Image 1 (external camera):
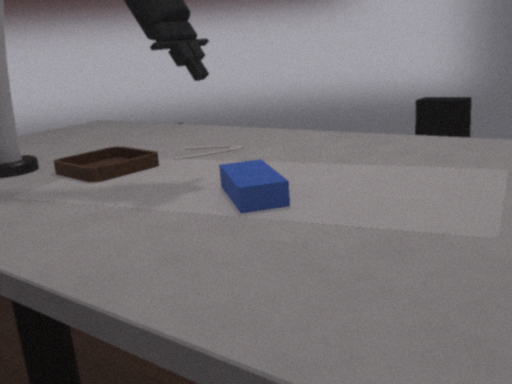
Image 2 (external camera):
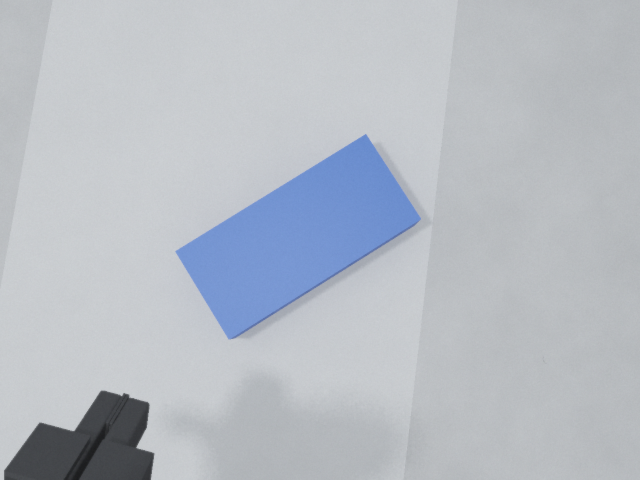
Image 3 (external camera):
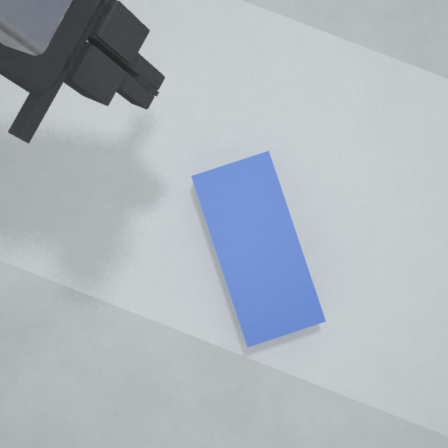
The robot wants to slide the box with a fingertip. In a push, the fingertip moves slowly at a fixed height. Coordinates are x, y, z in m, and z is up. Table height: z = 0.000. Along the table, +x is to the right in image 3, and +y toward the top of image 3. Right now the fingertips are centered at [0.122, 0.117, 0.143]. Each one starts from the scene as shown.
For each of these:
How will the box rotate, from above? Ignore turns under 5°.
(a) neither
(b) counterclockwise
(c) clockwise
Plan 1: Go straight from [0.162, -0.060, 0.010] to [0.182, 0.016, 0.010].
b
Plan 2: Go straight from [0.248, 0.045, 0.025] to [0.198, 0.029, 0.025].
c
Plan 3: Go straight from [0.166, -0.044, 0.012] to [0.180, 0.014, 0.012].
b
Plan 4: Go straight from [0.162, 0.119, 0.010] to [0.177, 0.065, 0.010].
a
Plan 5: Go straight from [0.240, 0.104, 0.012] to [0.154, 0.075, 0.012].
b
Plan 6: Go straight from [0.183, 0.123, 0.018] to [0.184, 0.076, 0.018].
a
